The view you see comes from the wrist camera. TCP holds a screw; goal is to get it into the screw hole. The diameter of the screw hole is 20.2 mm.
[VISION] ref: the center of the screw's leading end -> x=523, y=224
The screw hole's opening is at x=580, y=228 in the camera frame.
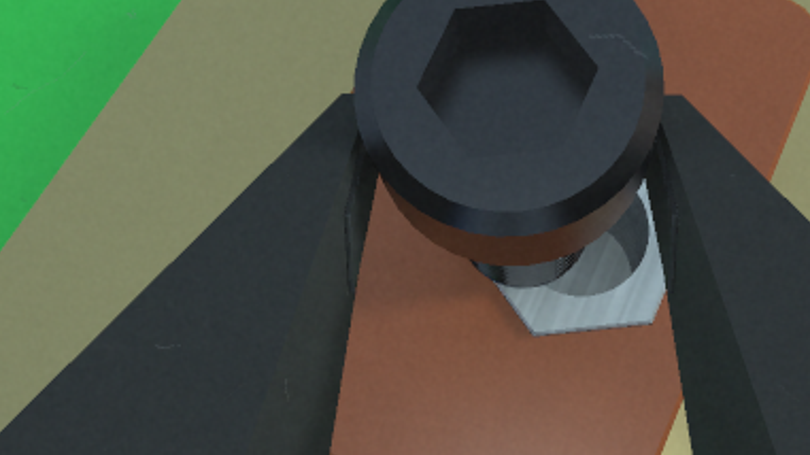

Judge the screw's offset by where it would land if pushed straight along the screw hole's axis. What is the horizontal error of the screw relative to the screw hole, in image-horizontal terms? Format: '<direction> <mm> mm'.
left 8.4 mm
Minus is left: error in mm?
-8.4 mm
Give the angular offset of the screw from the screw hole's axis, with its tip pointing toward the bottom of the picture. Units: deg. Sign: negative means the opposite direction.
-2
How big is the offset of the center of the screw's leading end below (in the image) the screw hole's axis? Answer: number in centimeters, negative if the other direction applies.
-0.06
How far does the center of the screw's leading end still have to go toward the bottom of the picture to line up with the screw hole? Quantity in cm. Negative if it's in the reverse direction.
0.06
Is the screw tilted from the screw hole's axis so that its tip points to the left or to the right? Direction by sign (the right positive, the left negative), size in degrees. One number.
1
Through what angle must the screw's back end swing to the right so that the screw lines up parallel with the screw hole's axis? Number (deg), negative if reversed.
1
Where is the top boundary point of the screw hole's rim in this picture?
x=579, y=163
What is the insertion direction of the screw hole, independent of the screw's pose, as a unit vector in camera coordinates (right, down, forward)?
[0.02, 0.32, 0.95]
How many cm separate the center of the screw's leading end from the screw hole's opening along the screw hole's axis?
Unclear when looking along the axis: roughly 0.00 to 1.00 cm. A side view would settle it.
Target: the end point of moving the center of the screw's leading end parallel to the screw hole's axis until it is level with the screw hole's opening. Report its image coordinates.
x=523, y=225
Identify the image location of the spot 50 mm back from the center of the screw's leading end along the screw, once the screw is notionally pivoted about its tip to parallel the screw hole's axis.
x=522, y=113
